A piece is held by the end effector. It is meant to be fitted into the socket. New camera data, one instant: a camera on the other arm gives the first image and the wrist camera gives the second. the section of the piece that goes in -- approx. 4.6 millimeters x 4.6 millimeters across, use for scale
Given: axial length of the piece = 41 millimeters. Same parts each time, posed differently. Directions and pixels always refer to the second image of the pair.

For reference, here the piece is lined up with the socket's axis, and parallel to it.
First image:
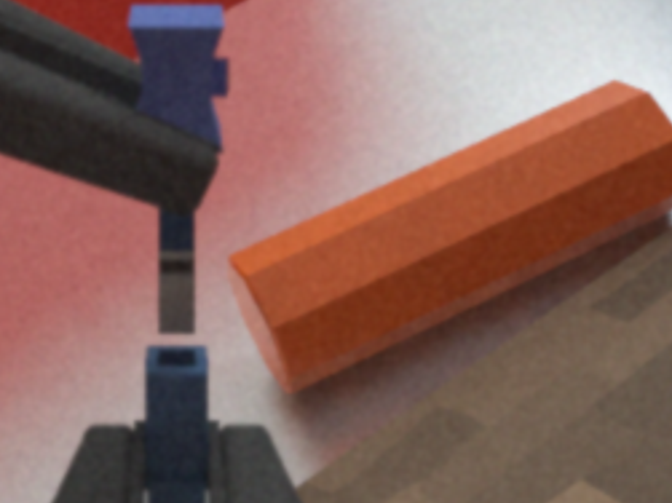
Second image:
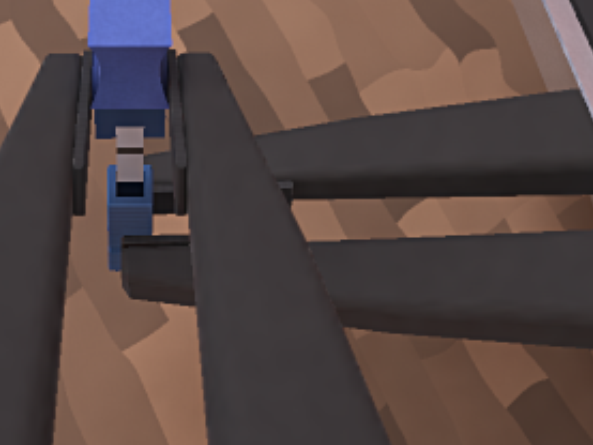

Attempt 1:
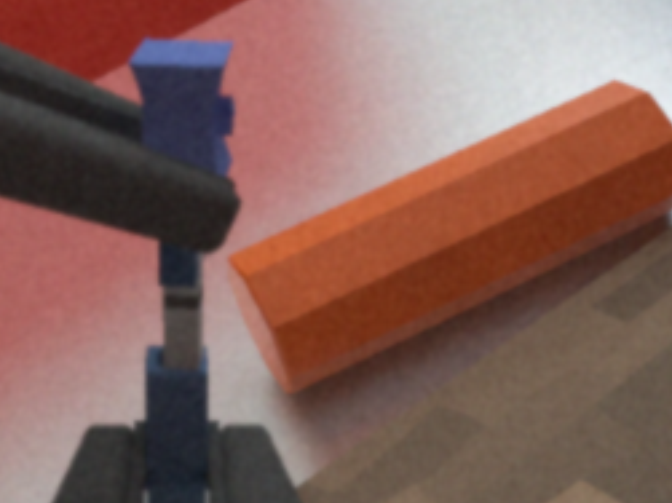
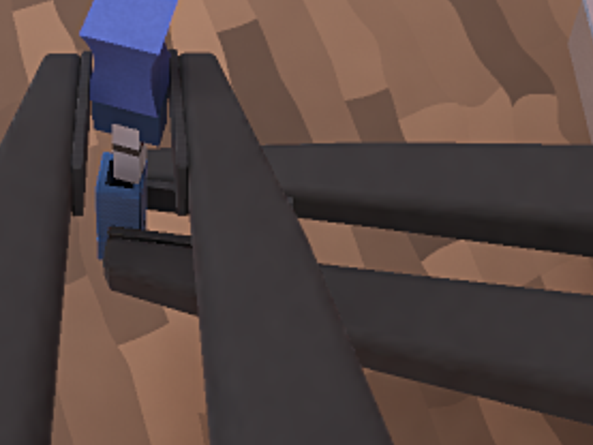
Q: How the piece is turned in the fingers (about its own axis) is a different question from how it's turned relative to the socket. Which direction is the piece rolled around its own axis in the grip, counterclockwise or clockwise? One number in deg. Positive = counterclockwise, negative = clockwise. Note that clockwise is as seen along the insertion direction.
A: -17

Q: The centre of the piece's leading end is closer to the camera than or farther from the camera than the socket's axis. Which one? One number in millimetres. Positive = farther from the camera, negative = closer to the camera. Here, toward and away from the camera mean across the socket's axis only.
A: 0.6

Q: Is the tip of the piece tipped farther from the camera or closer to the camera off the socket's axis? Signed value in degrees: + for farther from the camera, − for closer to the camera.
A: 0

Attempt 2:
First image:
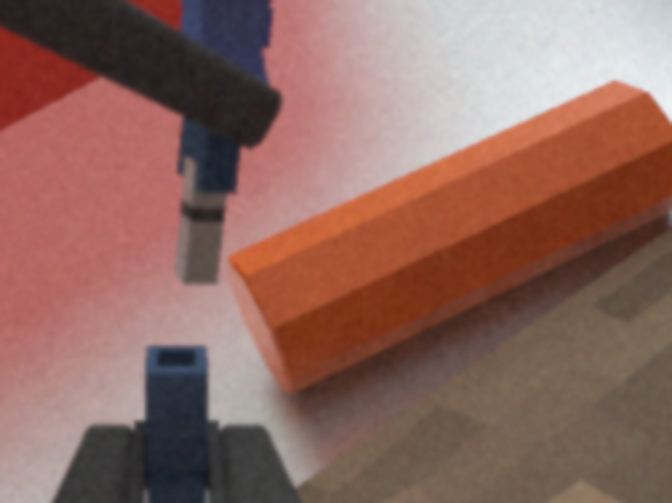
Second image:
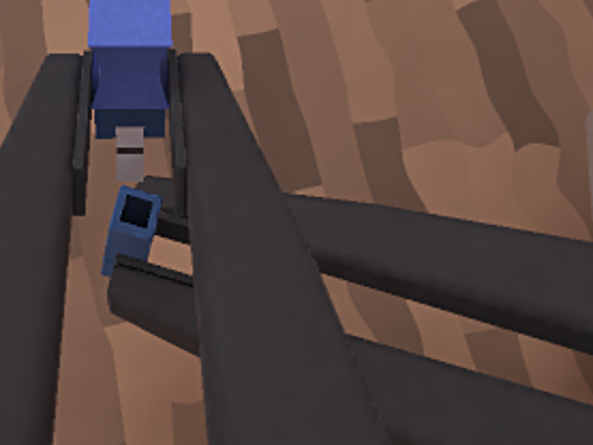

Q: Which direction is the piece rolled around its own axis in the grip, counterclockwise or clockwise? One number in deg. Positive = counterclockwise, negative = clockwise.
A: 0

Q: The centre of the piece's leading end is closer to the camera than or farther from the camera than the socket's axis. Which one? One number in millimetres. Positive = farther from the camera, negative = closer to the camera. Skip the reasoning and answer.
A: 2.6

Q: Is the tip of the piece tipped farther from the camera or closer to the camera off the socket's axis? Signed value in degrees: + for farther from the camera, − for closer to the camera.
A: -6

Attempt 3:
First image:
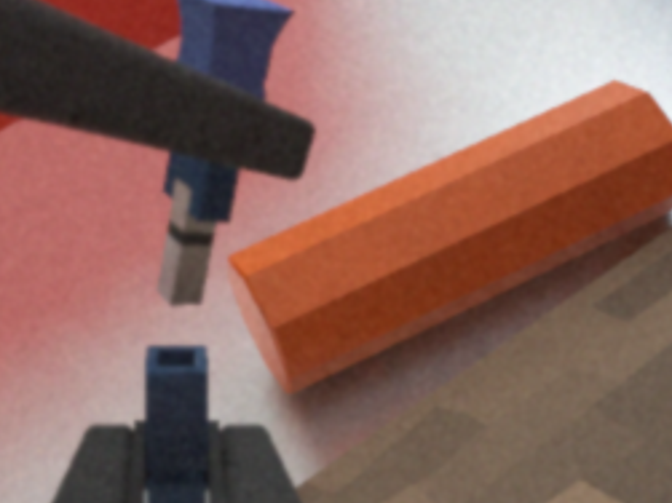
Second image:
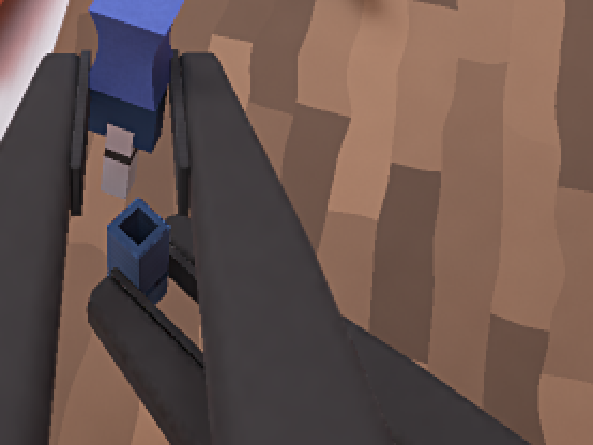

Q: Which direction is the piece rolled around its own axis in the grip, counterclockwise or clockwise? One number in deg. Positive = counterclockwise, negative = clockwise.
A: -22

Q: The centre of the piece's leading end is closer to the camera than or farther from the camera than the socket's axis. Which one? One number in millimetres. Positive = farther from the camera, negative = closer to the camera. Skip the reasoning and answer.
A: 4.0

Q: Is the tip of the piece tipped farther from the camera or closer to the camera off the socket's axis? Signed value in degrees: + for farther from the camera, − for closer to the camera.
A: -9

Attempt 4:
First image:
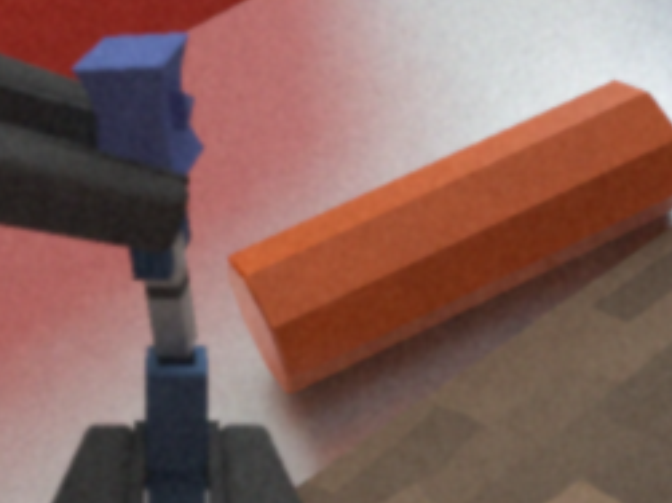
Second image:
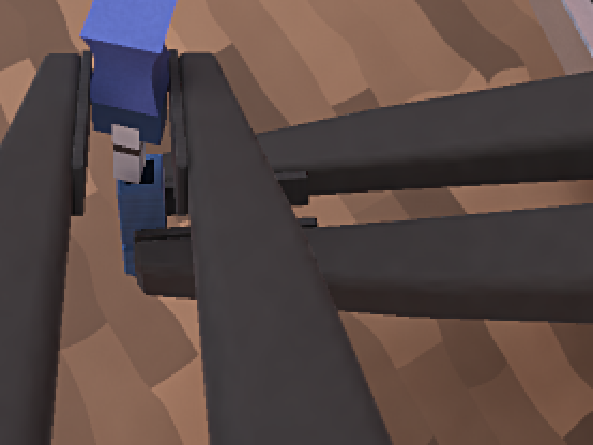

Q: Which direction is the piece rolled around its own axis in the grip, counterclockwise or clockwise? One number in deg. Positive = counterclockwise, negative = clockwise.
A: -15

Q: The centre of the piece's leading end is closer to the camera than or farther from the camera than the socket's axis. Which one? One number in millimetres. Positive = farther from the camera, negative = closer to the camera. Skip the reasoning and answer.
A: 0.1

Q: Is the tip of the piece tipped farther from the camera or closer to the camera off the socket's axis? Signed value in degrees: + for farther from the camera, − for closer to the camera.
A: 8
